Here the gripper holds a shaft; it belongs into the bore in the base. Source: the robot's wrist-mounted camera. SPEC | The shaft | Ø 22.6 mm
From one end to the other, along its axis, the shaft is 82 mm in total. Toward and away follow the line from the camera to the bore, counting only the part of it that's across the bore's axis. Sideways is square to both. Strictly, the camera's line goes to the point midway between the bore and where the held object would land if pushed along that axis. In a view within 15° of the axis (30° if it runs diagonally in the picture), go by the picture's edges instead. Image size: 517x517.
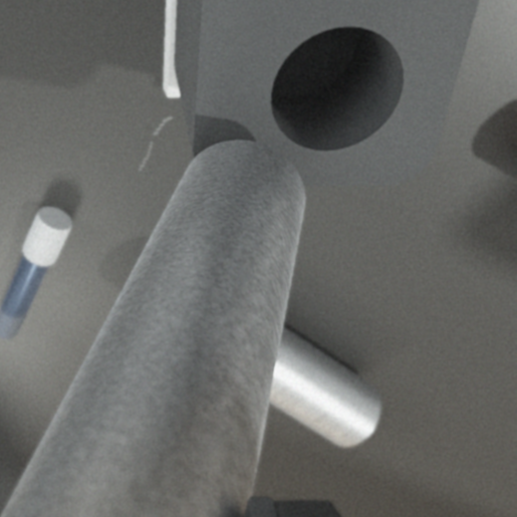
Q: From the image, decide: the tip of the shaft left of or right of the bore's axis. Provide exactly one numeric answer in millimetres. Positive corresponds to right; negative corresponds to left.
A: -22.9
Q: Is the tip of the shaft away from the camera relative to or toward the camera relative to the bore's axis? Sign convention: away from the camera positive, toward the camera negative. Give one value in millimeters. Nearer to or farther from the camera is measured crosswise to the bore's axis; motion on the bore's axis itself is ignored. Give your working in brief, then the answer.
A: Tip at x=241, y=197, bore at x=336, y=92
Gap along the axis ≈ 7.6 mm
Pushed straight in, it lands at x=235, y=176
Its miss has a component of 30.5 px away from the camera
Scale that way ≈ 4.71 px/mm
Offset = 30.5 / 4.71 = 6.5 mm
Final answer: 6.5
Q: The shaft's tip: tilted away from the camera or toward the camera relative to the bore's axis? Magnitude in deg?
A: Away, 11°
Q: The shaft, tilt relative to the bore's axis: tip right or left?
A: Right
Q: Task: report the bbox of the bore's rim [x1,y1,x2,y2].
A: [270, 27, 403, 150]
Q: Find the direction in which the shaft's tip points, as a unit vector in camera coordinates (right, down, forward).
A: [0.32, -0.50, 0.80]
